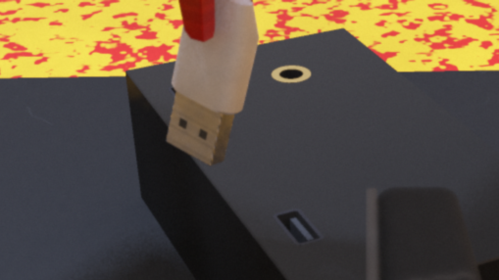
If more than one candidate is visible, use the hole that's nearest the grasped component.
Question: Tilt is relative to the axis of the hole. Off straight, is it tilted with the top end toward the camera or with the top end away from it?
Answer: Top away

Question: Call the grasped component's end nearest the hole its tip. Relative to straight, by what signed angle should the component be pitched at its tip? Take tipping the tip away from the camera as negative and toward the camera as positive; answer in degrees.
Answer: -3°

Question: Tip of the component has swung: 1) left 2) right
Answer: 1

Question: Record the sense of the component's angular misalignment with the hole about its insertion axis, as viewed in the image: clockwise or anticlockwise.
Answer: anticlockwise

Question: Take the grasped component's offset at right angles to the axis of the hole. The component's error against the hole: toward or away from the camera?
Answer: Toward

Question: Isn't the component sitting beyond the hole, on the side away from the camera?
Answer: No

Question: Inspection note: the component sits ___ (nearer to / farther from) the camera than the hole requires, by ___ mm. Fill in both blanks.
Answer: Nearer to, 2 mm

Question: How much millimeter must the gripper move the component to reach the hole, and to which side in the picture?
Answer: 20 mm to the right

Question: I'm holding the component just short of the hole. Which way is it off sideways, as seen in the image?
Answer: Left.
